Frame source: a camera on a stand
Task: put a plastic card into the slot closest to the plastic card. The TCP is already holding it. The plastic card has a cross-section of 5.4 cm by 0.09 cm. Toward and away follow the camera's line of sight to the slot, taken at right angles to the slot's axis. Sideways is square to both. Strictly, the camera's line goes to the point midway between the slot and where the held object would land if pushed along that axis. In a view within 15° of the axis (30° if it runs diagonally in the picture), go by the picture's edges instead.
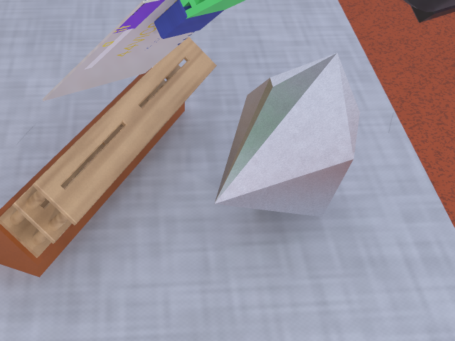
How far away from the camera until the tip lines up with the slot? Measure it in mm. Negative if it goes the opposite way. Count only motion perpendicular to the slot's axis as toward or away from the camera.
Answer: -6.6

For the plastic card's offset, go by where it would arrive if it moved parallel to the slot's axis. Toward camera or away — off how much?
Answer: 6.6 mm away from the camera.

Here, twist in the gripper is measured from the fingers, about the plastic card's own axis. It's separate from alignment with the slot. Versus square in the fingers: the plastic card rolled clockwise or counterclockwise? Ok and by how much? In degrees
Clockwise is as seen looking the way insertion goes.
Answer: 0°

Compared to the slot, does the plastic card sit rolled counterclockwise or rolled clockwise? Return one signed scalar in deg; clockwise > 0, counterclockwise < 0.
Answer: +22

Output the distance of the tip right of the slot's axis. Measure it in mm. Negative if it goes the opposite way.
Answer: -20.6

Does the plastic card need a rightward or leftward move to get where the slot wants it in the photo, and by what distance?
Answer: Rightward, 20.6 mm

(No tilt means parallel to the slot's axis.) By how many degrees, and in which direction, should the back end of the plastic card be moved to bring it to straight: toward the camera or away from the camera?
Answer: 11°, away from the camera

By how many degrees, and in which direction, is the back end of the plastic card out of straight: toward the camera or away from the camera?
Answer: 11°, toward the camera

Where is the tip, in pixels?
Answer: (96,85)

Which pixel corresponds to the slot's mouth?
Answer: (95,152)

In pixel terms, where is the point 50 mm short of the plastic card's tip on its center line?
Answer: (152,34)

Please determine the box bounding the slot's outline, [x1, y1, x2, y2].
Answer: [61, 121, 126, 187]

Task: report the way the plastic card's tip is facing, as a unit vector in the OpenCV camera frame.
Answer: [-0.56, 0.31, 0.77]

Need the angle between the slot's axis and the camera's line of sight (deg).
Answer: 44°

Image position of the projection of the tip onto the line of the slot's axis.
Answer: (123,127)

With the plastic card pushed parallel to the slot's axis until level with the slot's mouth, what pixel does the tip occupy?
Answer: (70,113)

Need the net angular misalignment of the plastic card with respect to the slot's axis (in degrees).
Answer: 12°
